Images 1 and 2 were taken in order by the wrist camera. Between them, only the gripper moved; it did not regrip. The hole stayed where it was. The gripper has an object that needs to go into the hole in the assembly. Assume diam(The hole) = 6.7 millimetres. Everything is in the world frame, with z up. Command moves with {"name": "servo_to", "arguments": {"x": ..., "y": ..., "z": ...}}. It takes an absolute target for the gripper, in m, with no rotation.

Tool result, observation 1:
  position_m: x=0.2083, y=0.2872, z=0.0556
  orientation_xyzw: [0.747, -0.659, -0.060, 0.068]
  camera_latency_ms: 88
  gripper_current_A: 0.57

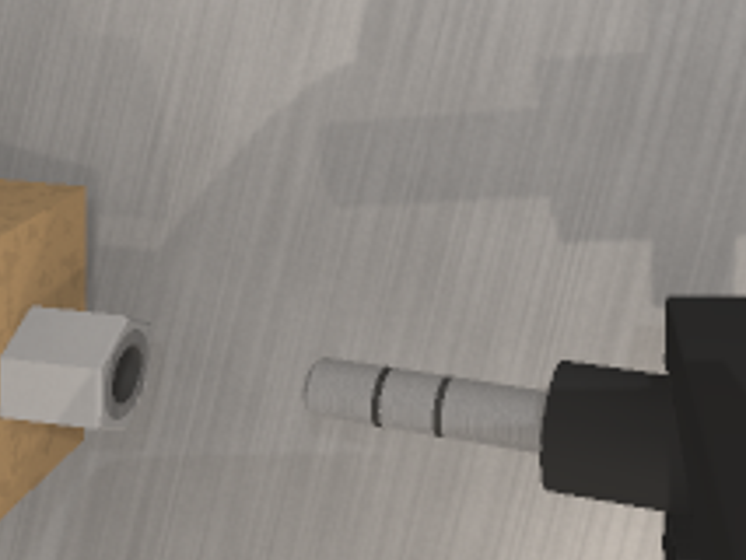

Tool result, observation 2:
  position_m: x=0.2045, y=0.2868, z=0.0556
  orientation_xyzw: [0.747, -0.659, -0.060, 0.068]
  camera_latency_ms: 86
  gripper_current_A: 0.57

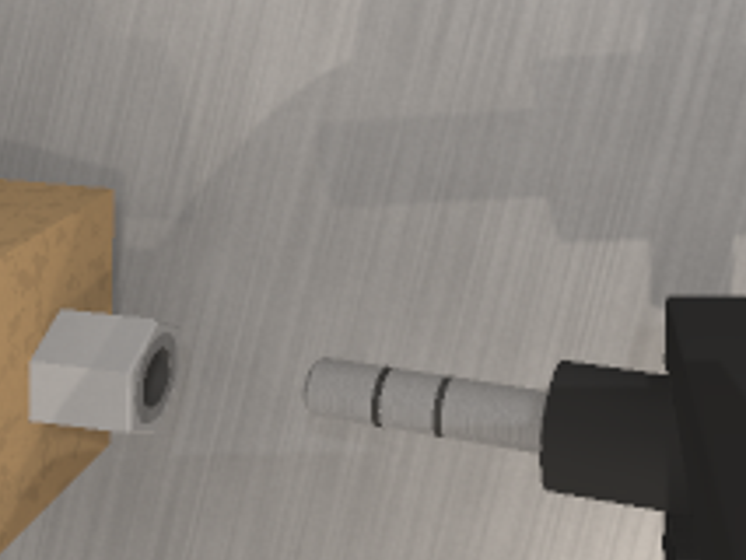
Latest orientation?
[0.747, -0.659, -0.060, 0.068]
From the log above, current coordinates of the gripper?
x=0.2045, y=0.2868, z=0.0556
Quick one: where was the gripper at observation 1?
x=0.2083, y=0.2872, z=0.0556
